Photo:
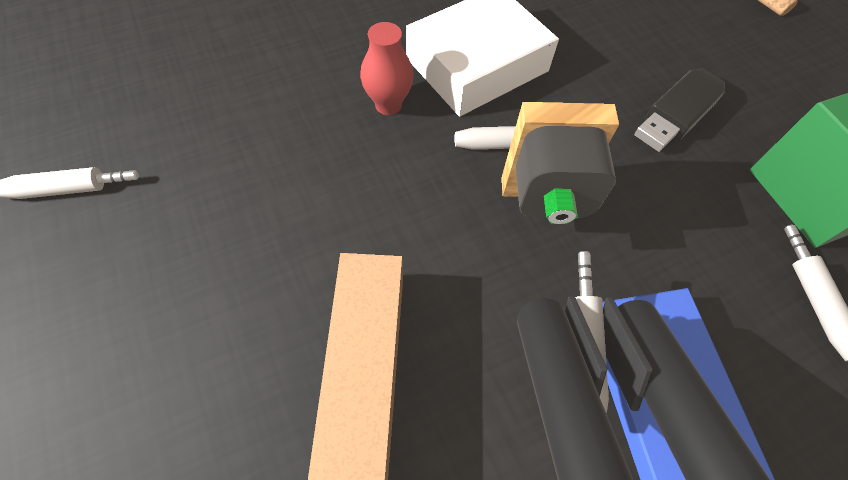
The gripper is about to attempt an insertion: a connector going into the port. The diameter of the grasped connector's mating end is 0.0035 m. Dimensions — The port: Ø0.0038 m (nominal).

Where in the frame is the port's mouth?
(562, 217)
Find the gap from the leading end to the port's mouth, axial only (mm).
11.7 mm
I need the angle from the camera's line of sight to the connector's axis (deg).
75°
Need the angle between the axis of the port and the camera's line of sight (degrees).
61°
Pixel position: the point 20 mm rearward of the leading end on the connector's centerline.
(587, 319)
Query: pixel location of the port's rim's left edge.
(555, 218)
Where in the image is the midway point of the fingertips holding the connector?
(585, 315)
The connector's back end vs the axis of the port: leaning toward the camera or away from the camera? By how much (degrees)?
Away, 10°
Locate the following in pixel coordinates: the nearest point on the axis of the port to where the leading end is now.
(566, 251)
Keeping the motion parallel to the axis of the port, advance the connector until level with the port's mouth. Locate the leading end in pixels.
(578, 217)
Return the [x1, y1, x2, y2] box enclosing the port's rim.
[555, 213, 568, 220]
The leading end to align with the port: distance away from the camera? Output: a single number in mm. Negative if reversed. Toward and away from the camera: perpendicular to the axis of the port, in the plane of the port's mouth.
-2.0
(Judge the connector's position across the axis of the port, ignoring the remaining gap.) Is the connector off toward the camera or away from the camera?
away from the camera
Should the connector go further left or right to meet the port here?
left
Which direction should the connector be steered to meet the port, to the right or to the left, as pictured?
It should be steered to the left.
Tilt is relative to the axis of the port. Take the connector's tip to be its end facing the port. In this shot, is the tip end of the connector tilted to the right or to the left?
It's tilted to the right.
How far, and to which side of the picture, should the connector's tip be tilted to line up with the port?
5° to the left
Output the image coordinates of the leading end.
(583, 251)
